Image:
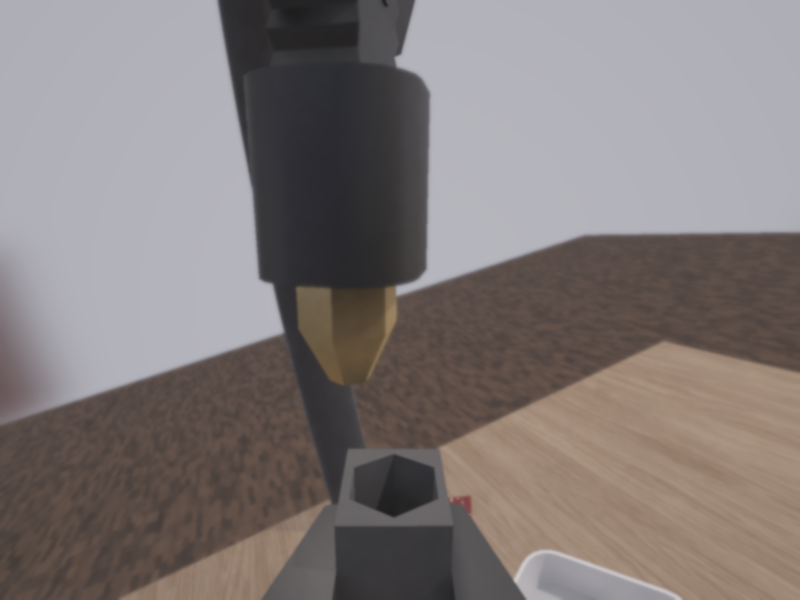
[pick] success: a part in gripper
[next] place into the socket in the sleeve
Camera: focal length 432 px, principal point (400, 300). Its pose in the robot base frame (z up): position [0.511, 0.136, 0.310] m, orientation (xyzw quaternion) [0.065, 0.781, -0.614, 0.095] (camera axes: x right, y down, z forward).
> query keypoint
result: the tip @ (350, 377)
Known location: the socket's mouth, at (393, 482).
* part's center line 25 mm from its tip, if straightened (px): (347, 261)
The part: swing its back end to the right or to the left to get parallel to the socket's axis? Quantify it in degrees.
0°
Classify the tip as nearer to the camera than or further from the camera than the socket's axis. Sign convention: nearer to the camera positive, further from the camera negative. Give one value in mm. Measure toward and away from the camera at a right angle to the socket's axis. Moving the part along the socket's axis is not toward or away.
-6.1
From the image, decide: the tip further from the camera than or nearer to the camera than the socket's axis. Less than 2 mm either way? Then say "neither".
further
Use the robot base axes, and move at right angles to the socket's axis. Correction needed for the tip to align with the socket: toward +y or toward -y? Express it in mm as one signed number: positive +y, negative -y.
+5.3
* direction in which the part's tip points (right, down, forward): [0.00, 0.97, 0.24]
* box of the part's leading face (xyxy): [330, 369, 369, 385]
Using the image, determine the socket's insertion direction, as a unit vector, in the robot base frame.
[0.23, 0.00, -0.97]
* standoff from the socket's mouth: 21.7 mm
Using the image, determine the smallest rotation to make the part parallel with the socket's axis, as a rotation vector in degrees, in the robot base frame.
[0, 0, 0]
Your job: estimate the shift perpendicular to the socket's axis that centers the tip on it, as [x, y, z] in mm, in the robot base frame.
[-9.2, 5.3, -2.2]
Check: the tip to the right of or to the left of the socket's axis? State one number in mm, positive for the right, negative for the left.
-9.0
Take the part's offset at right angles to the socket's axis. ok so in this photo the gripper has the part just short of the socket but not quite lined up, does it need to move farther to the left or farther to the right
farther to the right
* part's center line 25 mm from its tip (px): (347, 261)
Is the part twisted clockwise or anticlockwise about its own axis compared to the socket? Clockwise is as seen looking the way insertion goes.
clockwise
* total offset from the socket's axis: 10.8 mm
